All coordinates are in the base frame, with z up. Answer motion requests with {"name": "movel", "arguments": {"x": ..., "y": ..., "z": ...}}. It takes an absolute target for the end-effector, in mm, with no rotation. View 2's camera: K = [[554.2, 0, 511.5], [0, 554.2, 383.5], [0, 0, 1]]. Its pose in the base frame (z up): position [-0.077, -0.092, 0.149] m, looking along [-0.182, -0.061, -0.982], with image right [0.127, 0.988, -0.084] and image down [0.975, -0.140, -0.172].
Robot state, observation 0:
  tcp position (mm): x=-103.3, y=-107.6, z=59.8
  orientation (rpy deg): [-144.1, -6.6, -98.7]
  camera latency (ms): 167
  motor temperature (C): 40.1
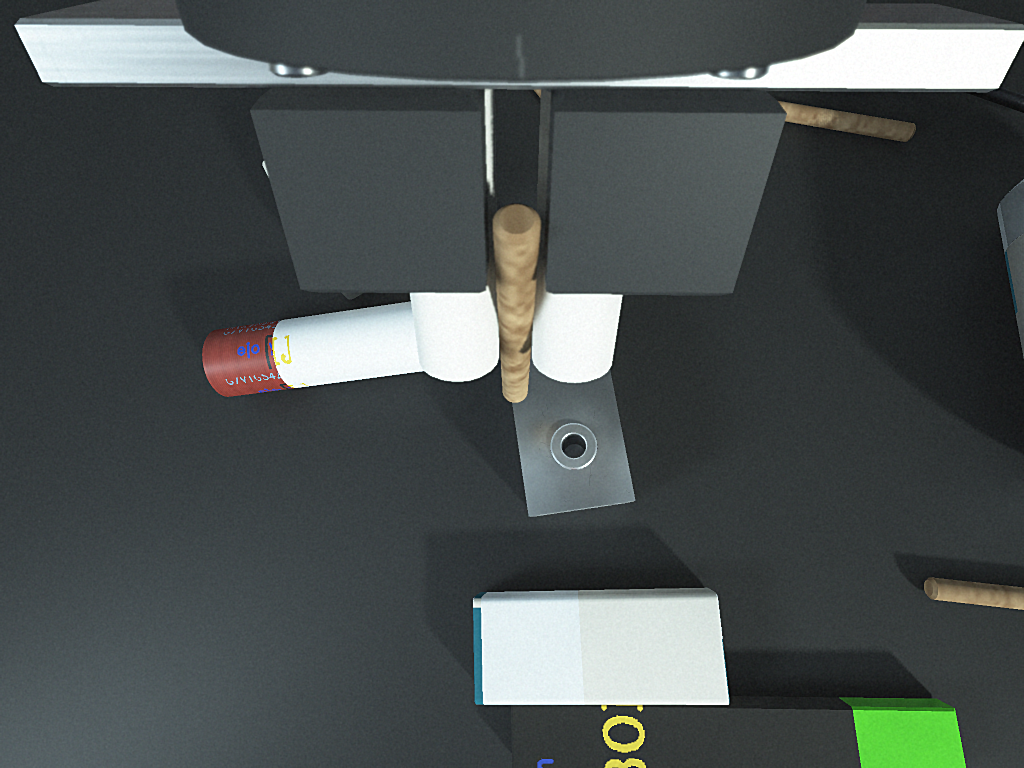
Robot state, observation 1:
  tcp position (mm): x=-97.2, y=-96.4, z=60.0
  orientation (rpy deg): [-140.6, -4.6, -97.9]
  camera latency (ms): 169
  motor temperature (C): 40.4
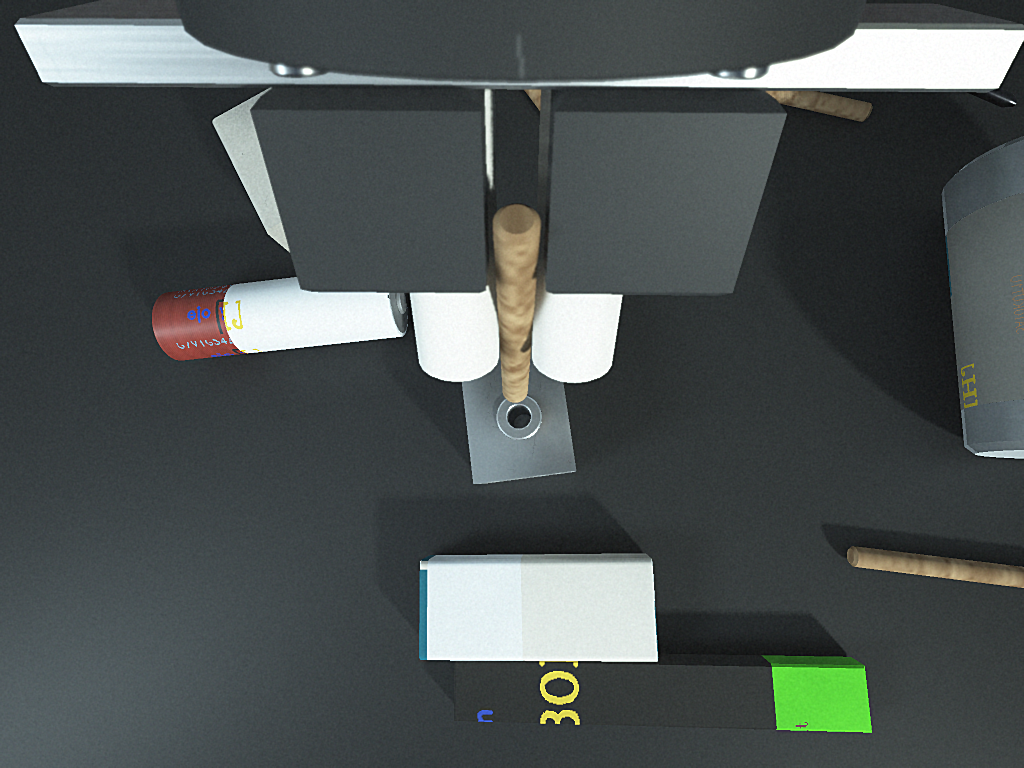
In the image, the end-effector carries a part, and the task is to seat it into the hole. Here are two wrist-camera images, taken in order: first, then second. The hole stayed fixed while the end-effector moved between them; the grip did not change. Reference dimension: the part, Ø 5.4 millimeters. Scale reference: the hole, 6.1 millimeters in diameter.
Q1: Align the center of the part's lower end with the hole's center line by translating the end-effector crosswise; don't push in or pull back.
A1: {"name": "movel", "arguments": {"x": -94.8, "y": -97.7, "z": 60.0}}
